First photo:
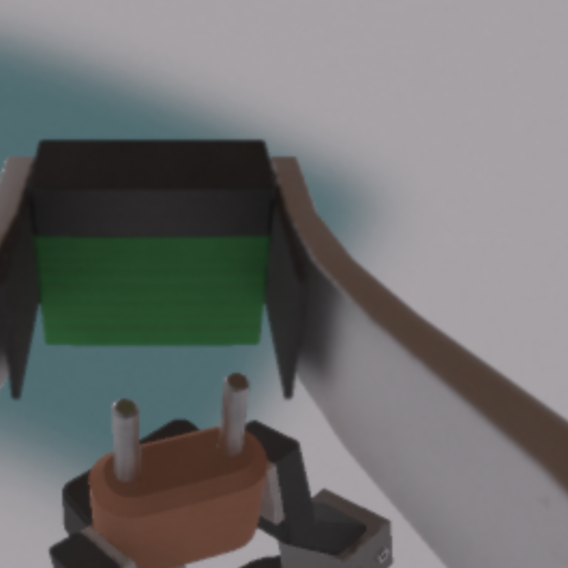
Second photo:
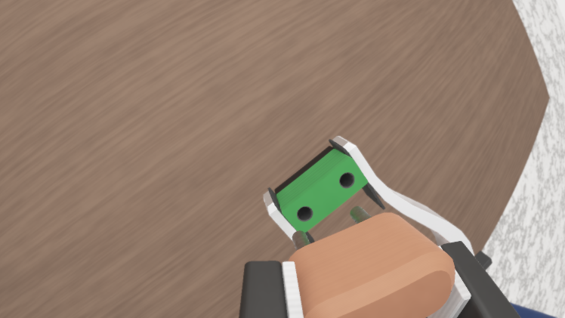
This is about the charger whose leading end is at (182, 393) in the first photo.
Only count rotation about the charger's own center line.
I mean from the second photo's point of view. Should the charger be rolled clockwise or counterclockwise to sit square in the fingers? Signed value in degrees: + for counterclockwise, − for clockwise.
-22
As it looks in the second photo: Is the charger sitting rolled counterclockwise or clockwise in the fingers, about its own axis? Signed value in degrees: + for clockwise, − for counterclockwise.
-22
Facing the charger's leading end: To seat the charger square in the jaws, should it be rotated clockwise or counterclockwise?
Counterclockwise
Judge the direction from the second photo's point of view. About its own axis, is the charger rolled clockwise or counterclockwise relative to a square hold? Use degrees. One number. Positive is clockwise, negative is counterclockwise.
-22
